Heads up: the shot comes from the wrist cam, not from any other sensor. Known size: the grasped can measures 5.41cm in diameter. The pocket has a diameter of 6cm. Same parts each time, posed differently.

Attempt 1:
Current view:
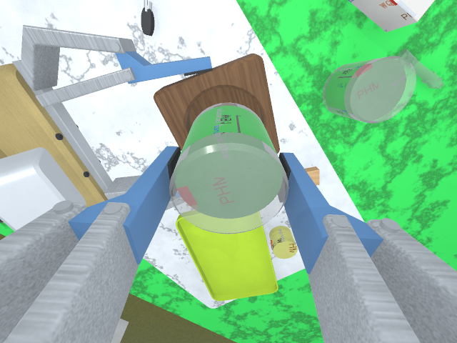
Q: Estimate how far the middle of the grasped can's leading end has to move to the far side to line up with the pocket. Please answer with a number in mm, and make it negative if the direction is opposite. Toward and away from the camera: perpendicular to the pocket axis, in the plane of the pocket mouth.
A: -3

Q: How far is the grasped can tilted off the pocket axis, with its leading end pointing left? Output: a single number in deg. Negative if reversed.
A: 0.0

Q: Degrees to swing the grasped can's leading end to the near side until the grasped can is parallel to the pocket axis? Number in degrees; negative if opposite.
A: 0.0
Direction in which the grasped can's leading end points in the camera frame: [-0.01, -0.57, 0.82]

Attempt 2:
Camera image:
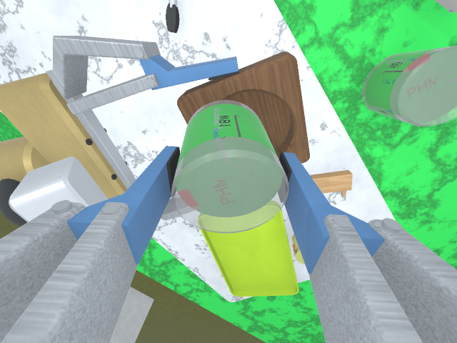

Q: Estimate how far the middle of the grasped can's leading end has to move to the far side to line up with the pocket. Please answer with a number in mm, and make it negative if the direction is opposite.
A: -2

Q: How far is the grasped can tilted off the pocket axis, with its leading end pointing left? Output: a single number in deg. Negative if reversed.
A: 9.2

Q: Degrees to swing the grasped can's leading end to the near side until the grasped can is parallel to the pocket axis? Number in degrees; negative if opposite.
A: -0.5
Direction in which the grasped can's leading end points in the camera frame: [-0.06, -0.63, 0.77]

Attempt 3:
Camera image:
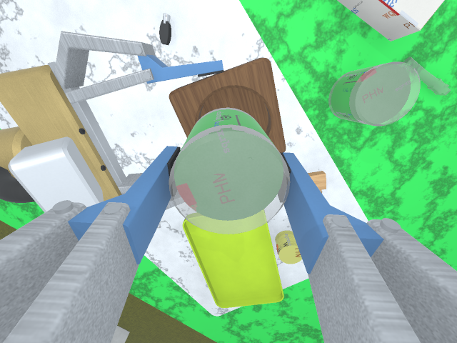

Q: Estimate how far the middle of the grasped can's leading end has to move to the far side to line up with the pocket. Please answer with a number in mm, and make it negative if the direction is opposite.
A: -6

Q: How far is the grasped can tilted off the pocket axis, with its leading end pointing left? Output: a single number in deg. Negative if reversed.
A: 3.3

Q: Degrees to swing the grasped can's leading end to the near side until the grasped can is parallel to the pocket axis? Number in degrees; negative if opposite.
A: 4.3
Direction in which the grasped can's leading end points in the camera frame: [-0.03, -0.46, 0.89]

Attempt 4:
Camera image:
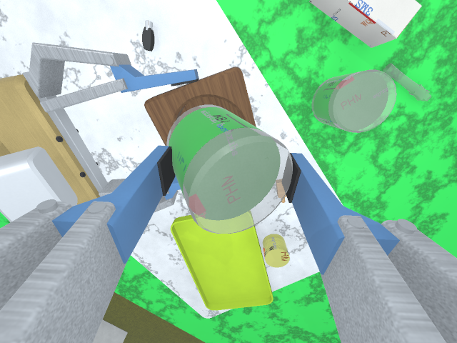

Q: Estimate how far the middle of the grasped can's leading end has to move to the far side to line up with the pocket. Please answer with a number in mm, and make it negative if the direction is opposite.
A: 3

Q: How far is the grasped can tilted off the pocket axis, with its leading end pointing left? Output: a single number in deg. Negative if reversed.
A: 24.9
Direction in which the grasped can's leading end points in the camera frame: [-0.41, -0.49, 0.77]

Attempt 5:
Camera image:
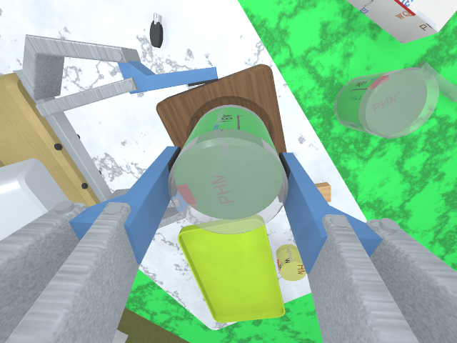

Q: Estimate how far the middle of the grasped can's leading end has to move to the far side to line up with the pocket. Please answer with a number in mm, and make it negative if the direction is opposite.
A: 0

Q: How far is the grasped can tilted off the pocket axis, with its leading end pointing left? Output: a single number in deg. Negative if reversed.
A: 0.0

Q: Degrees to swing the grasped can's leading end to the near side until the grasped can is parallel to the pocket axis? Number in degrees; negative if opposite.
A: 0.0
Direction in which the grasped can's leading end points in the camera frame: [0.03, -0.53, 0.85]

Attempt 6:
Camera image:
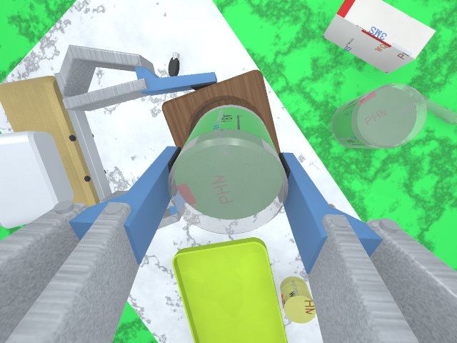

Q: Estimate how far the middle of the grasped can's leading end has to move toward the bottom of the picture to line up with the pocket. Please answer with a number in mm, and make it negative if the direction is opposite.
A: -1

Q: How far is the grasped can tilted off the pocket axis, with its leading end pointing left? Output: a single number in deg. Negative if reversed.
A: 3.9

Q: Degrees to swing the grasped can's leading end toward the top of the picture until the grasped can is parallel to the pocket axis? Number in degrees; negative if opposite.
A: -14.2
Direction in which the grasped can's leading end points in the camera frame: [0.03, -0.53, 0.85]

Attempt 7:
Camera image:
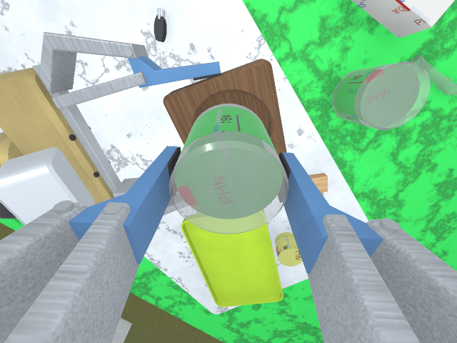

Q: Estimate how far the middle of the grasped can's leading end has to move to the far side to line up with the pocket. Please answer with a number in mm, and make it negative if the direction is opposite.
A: -1

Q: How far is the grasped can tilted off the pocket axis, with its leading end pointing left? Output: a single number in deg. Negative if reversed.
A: 2.1
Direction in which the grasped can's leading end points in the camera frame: [0.00, -0.55, 0.83]

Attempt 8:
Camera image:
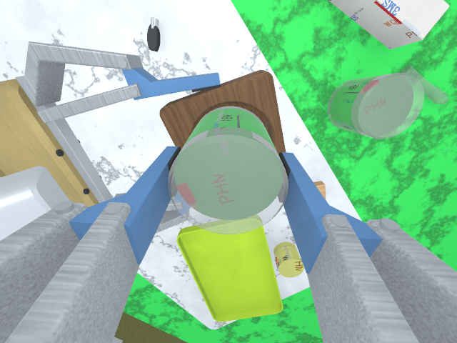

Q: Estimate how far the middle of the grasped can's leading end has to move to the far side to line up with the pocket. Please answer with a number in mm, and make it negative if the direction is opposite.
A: 3

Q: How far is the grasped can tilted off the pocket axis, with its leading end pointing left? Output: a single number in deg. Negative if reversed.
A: -2.5

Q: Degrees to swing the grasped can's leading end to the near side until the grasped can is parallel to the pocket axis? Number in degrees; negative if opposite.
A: 2.2
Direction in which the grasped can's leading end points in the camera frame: [0.03, -0.50, 0.87]
